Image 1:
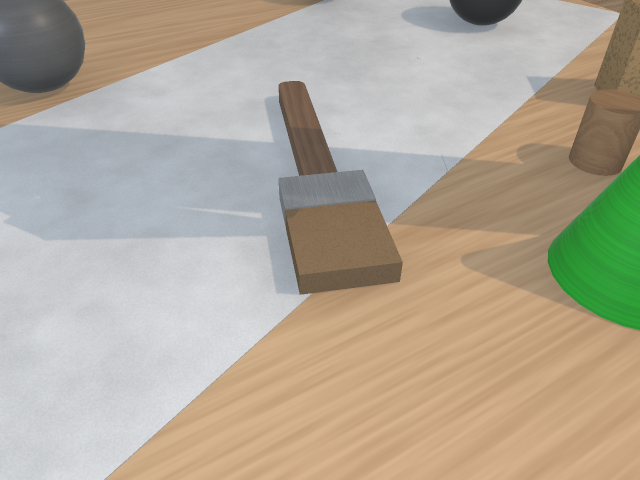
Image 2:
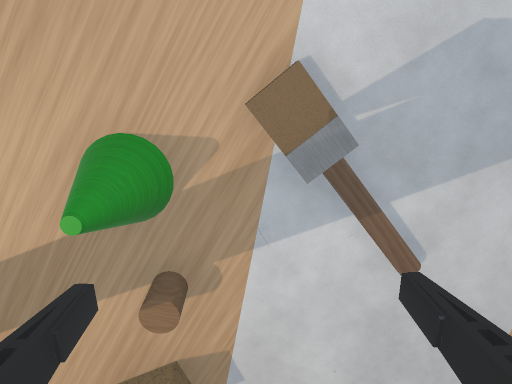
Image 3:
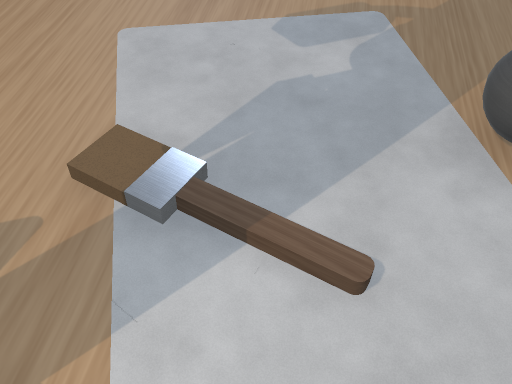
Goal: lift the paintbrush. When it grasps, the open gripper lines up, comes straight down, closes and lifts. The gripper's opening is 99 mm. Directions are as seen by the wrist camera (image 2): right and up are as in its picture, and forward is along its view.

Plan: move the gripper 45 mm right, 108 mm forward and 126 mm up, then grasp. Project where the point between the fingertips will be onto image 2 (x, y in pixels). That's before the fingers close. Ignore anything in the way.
(323, 46)

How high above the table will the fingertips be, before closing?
11 mm

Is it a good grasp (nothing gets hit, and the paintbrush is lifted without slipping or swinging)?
No.
